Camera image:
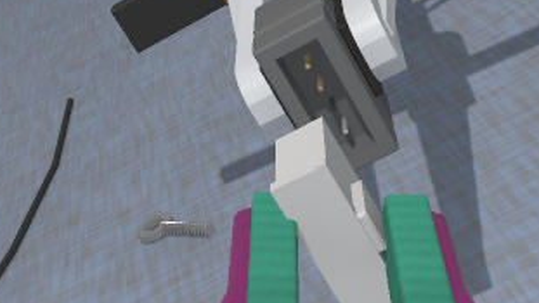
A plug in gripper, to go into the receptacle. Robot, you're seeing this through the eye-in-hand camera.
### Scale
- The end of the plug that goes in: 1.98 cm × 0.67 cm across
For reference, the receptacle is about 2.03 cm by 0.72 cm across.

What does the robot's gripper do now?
It's lined up and straight, so push it straight in.
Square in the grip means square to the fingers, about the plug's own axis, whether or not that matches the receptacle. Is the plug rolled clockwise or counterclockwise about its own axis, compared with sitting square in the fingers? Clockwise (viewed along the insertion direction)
Counterclockwise
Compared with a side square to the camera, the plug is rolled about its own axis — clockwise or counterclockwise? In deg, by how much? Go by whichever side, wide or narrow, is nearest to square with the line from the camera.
23° counterclockwise
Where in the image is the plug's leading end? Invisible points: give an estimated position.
(334, 187)
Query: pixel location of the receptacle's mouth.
(327, 103)
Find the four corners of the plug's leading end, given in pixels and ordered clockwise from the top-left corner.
(275, 139), (322, 115), (391, 233), (346, 254)
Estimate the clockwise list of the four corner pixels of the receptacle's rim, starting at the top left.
(275, 60), (316, 37), (377, 144), (337, 164)
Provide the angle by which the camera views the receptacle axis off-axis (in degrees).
23
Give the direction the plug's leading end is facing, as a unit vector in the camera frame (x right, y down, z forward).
[0.03, -0.47, 0.88]
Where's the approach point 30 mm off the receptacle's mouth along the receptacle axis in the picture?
(335, 193)
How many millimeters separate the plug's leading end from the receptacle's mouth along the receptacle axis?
27.9 mm
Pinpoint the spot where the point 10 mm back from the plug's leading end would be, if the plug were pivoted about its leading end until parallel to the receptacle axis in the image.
(338, 225)
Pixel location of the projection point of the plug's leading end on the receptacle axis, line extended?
(335, 186)
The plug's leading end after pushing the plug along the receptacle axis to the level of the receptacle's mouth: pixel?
(327, 104)
